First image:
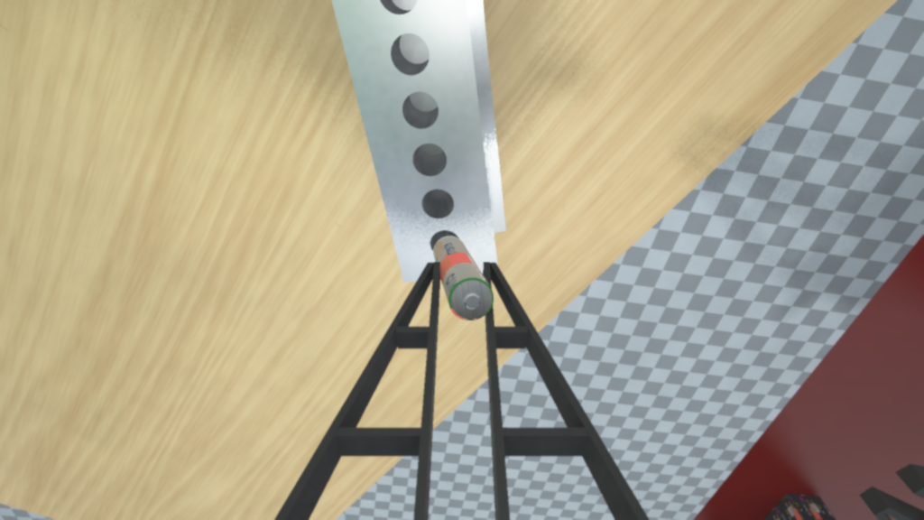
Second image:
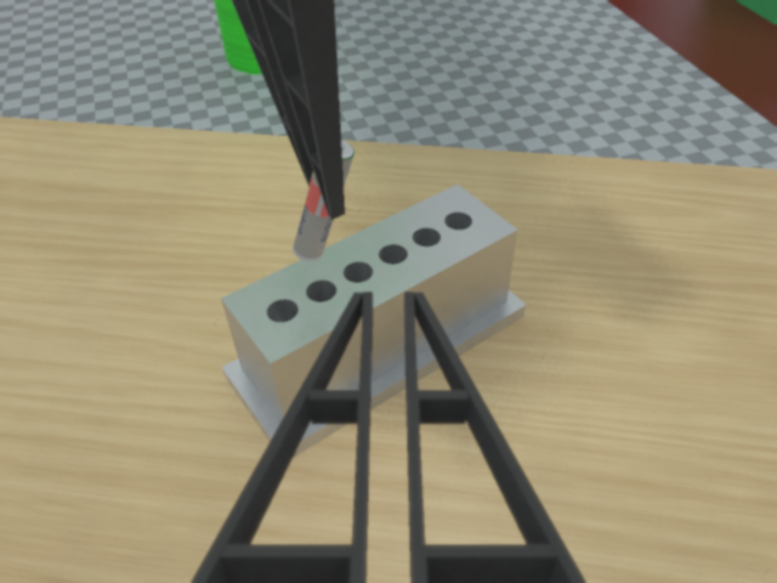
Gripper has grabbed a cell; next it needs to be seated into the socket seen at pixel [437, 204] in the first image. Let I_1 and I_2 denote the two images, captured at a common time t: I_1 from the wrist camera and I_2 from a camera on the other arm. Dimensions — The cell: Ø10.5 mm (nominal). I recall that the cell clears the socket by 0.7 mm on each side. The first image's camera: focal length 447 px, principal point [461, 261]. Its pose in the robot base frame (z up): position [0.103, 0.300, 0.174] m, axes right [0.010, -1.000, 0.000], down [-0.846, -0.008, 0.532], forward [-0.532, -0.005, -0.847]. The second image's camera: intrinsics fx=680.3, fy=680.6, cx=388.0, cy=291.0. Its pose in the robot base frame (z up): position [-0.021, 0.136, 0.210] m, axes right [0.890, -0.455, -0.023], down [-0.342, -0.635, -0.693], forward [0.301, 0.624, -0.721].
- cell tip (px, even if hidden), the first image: [449, 251]
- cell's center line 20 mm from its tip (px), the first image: [457, 269]
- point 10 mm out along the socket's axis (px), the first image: [436, 216]
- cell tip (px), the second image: [307, 251]
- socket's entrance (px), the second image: [321, 290]
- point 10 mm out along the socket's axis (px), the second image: [318, 272]
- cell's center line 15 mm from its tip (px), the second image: [317, 219]
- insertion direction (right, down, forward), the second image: [0.02, 0.69, 0.72]
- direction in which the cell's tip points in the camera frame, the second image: [-0.29, 0.67, 0.69]
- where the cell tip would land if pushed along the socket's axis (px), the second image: [315, 303]
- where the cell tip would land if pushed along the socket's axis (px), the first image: [451, 215]
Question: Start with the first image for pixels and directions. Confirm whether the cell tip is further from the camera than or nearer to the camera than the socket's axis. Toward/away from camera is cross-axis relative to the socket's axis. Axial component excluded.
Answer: further
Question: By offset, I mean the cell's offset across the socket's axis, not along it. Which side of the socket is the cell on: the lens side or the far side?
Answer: the far side
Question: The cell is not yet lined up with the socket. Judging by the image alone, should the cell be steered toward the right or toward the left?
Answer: Toward the left
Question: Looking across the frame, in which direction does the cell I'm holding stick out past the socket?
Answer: To the right.
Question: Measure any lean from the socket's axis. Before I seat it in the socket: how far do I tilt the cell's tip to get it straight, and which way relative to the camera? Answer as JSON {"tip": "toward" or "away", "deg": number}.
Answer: {"tip": "toward", "deg": 17}
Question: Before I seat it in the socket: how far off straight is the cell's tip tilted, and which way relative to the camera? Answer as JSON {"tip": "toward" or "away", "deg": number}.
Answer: {"tip": "away", "deg": 17}
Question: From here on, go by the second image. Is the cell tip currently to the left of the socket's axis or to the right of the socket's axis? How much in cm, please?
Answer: left, 0.29 cm
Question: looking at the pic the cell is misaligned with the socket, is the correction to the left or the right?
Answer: to the right
